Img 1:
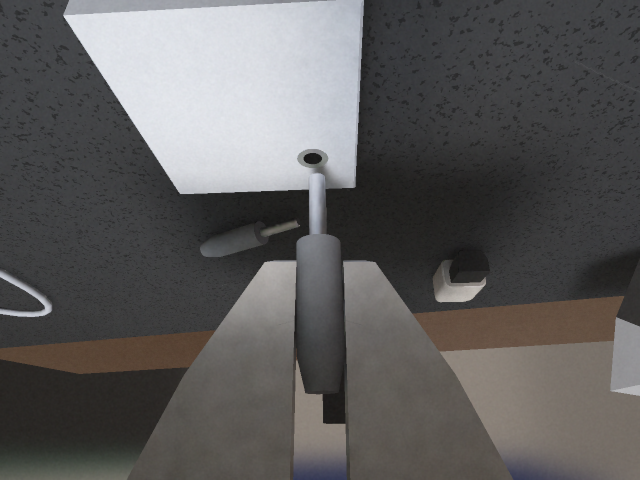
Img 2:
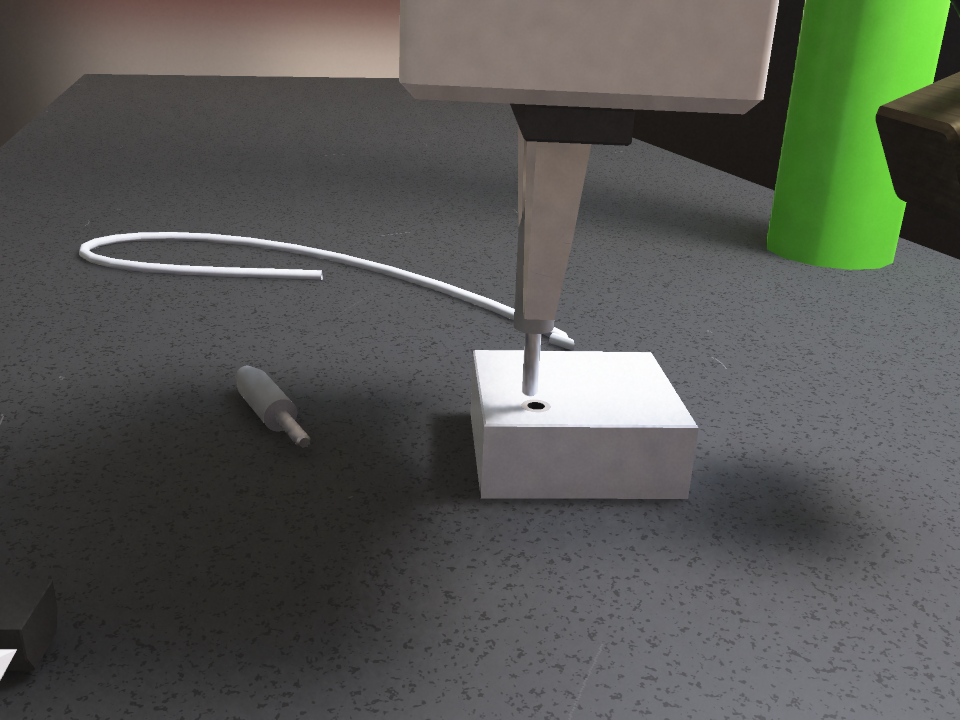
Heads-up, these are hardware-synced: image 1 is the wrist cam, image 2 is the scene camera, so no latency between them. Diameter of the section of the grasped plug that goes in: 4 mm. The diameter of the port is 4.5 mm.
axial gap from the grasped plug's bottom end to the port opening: 4 mm
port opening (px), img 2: (536, 405)
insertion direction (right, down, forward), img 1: [-0.01, -0.90, 0.44]
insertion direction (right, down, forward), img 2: [-0.04, 0.92, 0.38]
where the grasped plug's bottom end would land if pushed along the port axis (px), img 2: (528, 407)
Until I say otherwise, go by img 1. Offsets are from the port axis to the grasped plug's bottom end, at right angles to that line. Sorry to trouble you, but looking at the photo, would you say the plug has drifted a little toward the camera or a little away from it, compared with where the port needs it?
away
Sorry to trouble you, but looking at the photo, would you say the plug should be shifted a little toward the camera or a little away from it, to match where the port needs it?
toward
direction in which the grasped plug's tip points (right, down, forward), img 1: [-0.02, -0.90, 0.44]
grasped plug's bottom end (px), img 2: (529, 393)
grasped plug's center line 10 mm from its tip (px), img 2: (531, 357)
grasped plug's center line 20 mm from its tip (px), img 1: (318, 251)
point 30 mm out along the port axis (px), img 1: (313, 275)
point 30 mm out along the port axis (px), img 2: (544, 292)
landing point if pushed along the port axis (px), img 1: (316, 163)
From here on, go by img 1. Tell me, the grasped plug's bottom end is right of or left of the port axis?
right
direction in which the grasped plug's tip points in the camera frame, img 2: [-0.03, 0.92, 0.40]
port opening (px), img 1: (312, 158)
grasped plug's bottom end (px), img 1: (316, 176)
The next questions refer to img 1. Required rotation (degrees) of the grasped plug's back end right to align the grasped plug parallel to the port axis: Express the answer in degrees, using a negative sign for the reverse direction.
-1
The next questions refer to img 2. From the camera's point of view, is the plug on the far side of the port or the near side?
The near side
